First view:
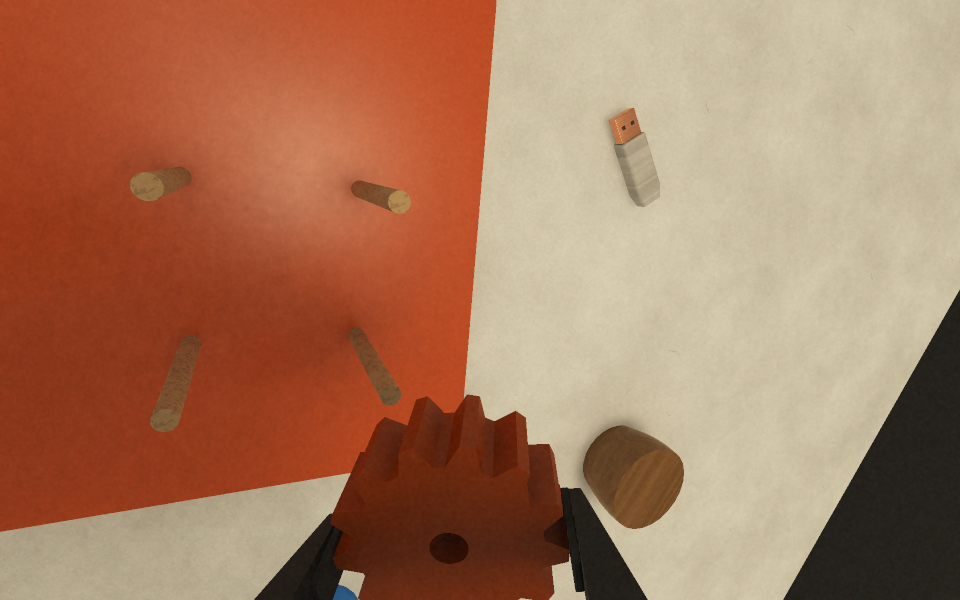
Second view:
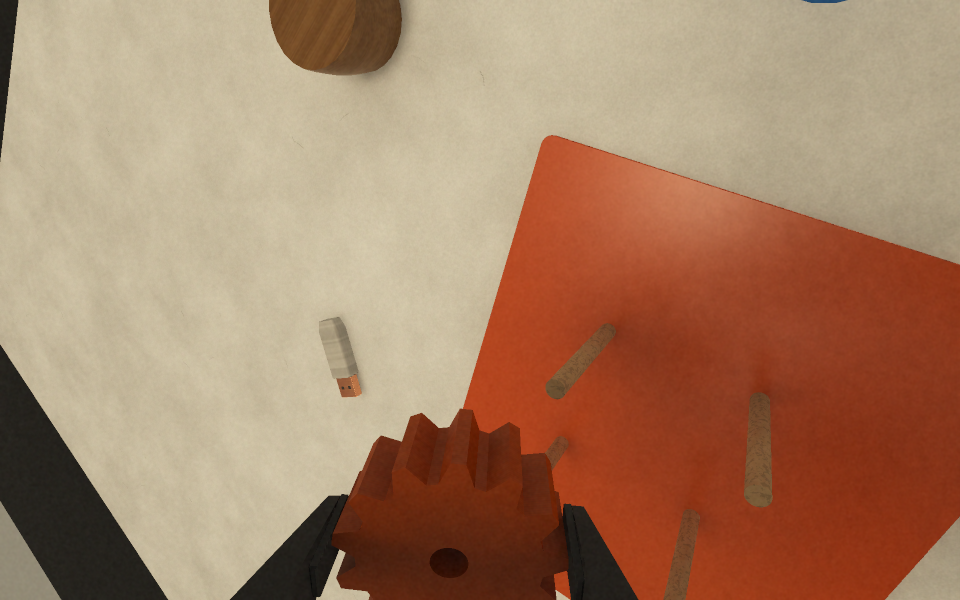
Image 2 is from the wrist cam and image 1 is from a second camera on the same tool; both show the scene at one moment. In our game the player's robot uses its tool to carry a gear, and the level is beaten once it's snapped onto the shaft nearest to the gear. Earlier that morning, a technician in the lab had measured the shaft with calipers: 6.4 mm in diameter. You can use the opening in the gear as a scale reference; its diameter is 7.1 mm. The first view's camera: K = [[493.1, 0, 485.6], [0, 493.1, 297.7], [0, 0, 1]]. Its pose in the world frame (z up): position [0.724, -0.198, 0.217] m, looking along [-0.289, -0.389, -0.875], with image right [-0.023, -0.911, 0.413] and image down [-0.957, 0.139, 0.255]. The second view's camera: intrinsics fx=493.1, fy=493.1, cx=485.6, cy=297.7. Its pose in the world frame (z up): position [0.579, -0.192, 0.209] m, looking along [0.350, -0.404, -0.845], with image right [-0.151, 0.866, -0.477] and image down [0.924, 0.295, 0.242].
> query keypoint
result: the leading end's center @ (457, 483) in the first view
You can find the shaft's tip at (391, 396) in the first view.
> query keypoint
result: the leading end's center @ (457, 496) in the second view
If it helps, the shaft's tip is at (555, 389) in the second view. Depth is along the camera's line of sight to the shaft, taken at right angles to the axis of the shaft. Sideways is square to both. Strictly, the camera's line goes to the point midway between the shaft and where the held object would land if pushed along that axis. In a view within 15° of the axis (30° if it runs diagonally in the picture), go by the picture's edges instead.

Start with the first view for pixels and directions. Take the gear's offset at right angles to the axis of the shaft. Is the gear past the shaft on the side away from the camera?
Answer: No

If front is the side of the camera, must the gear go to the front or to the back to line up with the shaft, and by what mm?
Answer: To the back, 3 mm.

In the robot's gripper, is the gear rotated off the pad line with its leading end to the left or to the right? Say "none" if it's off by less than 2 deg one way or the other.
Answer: none

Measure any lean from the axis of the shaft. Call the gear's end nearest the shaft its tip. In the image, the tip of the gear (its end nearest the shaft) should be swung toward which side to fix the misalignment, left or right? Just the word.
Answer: left

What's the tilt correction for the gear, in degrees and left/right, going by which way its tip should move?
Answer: 25.1° left
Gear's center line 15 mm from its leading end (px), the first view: (450, 538)
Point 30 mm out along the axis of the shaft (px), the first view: (420, 447)
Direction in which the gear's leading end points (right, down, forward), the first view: [0.04, -0.32, 0.95]
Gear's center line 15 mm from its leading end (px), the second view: (450, 553)
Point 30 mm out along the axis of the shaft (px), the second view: (511, 437)
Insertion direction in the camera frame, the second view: [0.48, -0.24, 0.85]
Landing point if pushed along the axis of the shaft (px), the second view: (547, 397)
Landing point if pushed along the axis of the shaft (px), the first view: (396, 384)
